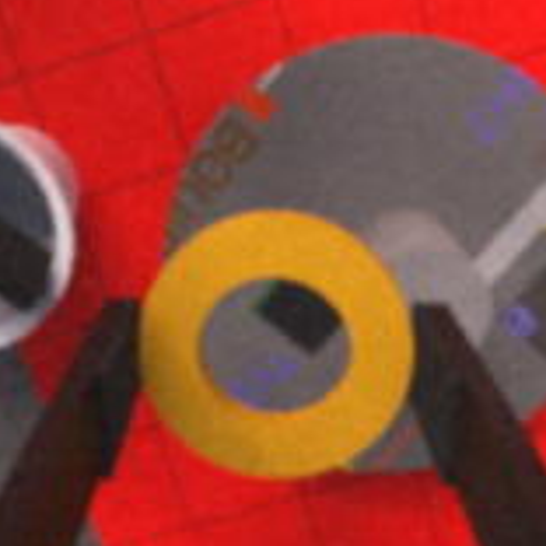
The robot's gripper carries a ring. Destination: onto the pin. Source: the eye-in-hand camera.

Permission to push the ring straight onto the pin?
Not yet. Swing the ring's tail end 4 degrees right and 2 degrees away from the camera, pivoting on its leading end. Move the ring 22.1 mm right and 7.7 mm away from the camera. Then guide it straight on.
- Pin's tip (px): (426, 312)
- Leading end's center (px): (276, 343)
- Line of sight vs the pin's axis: 19 degrees
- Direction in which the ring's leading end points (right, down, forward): [0.09, -0.31, 0.95]
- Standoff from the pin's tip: 18.2 mm
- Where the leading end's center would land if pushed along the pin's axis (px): (275, 306)
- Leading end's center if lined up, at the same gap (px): (446, 350)
